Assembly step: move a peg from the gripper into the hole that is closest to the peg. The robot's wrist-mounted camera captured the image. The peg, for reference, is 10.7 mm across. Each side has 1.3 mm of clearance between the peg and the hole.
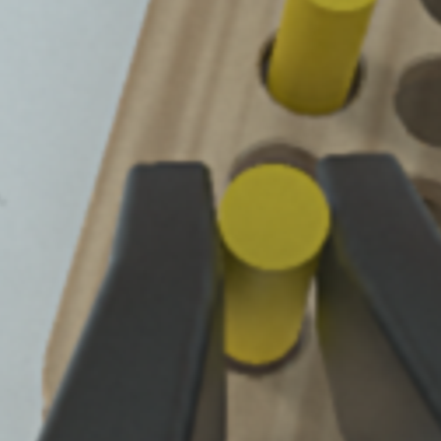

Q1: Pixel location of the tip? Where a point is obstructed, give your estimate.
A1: (255, 318)
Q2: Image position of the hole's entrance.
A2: (252, 320)
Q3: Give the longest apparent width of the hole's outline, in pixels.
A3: 111 px
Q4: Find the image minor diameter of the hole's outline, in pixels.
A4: 104 px
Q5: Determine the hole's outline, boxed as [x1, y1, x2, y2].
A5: [197, 269, 307, 373]
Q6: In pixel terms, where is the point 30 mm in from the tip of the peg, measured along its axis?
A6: (269, 240)
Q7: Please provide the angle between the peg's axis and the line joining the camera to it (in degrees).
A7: 15°
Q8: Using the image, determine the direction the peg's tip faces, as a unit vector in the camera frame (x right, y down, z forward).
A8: [-0.04, 0.39, 0.92]
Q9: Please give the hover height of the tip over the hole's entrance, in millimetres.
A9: 3.4 mm
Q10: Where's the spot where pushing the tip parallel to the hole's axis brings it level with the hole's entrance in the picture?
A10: (252, 328)
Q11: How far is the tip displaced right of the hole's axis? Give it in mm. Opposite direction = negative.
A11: +0.3
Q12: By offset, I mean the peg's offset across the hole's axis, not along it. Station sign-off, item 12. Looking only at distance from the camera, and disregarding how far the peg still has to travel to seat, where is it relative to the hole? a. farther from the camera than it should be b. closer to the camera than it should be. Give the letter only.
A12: b
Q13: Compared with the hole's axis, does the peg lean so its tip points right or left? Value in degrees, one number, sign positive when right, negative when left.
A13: +2
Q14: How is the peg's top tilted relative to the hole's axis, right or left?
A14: Left
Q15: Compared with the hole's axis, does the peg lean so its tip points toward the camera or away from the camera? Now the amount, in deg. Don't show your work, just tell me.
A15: Away, 6°
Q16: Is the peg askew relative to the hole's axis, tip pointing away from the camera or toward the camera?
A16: Away
